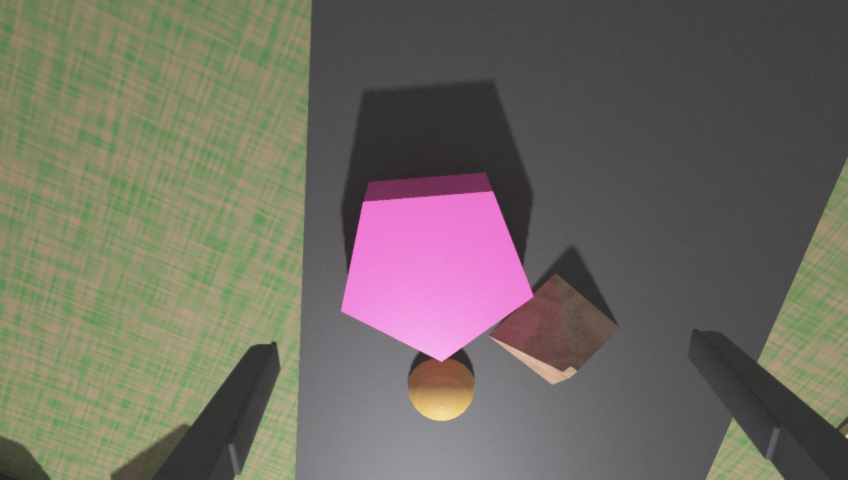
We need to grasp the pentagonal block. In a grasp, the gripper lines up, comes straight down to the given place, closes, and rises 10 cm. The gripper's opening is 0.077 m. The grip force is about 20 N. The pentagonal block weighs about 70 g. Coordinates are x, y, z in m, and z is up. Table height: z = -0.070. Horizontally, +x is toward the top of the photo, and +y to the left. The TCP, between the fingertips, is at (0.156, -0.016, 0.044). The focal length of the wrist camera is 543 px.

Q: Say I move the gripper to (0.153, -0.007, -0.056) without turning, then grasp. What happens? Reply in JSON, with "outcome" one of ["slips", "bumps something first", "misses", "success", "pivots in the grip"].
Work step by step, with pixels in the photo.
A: Open fingertips: (322, 196) and (536, 189)
Their height above the table: 0.014 m
Way in: clear.
The fingers overlap it by 0.009 m from their tips.
Width at the pads: 0.047 m
Once gripped, the pads press on it about 20° from head-on.
Weight: about 70 g
Center of mass: (433, 262), 0.030 m horizontally from the middle of where it's gripped
The pads can hold that.
Answer: {"outcome": "success"}

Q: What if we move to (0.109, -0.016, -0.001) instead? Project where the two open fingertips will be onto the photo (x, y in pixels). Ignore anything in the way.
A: (331, 396) and (589, 388)

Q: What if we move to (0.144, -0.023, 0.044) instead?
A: (322, 404) and (714, 392)
